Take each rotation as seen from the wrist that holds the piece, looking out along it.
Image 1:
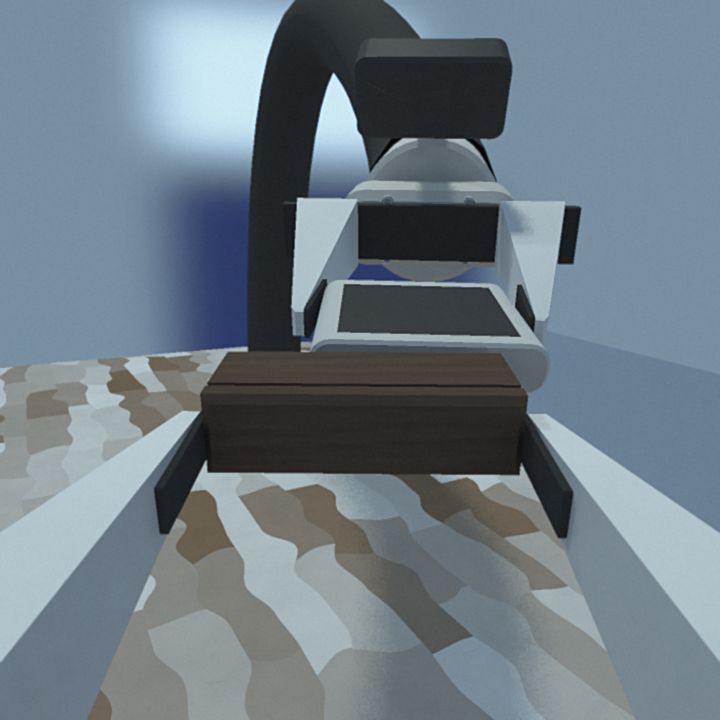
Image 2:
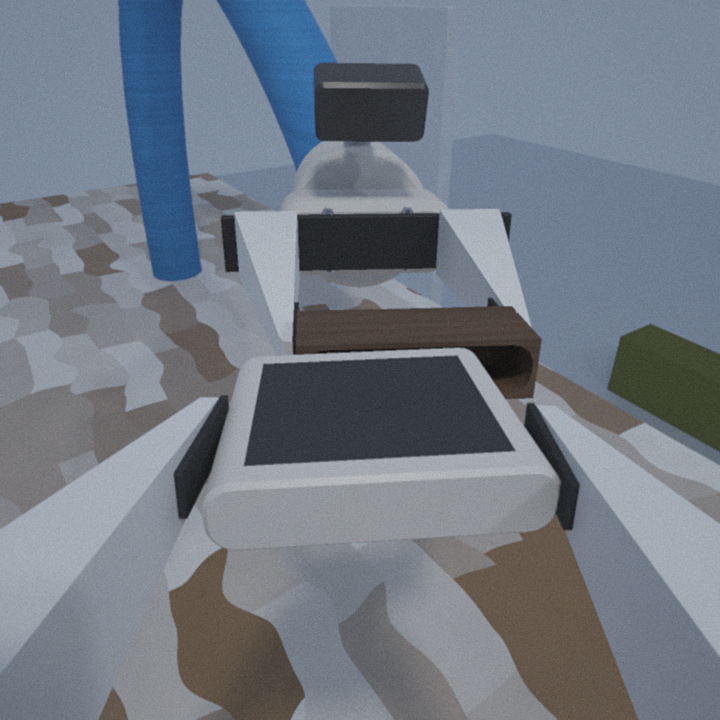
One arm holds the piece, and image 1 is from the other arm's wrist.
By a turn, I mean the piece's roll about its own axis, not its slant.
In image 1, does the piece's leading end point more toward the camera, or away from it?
Toward
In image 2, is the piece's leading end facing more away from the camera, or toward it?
Away
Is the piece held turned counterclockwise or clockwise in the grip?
Counterclockwise
